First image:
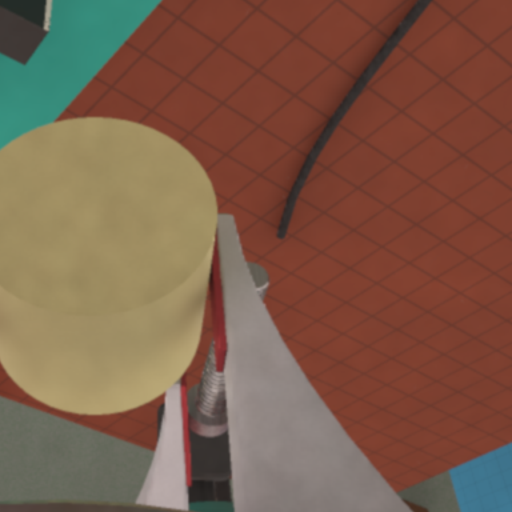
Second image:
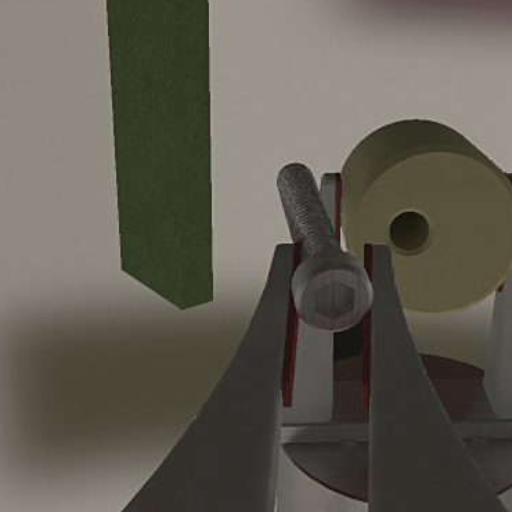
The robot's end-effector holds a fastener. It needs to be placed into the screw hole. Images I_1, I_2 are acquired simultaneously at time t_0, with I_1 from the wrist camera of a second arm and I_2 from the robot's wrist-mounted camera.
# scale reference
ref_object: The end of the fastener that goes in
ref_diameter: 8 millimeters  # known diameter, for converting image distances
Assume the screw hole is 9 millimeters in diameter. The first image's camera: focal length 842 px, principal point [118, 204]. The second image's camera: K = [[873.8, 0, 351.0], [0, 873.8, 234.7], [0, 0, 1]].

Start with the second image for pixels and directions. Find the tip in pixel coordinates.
[294, 179]

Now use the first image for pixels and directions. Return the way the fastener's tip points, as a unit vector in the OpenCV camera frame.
[0.10, -0.72, -0.69]

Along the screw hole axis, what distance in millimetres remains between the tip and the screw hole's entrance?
3.5 mm

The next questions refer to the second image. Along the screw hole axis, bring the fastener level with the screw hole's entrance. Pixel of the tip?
[294, 175]

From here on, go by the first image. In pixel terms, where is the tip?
[251, 275]

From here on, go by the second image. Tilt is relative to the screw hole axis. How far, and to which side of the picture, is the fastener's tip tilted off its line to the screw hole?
3.2° to the left

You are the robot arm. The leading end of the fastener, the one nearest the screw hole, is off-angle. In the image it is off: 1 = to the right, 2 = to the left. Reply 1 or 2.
2

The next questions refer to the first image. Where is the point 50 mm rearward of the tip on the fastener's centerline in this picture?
[208, 408]

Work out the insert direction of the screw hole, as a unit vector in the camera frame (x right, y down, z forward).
[0.00, -0.62, -0.78]

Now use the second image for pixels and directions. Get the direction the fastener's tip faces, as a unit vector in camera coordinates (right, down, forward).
[-0.18, -0.41, 0.90]

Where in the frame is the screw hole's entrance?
[410, 232]

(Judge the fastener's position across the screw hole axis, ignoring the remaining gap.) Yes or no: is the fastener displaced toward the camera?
Yes

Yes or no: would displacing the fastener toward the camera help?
No

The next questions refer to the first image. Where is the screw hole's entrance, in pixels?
[127, 318]

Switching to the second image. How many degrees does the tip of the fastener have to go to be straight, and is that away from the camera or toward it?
9.3°, away from the camera

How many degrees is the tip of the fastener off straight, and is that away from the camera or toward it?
9.3°, toward the camera

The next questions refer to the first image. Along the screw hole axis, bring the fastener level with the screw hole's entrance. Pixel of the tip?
[253, 265]

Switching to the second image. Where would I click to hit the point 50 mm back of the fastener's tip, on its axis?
[331, 290]

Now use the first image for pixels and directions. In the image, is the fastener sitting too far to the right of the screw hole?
Yes

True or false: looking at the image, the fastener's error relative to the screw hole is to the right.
True
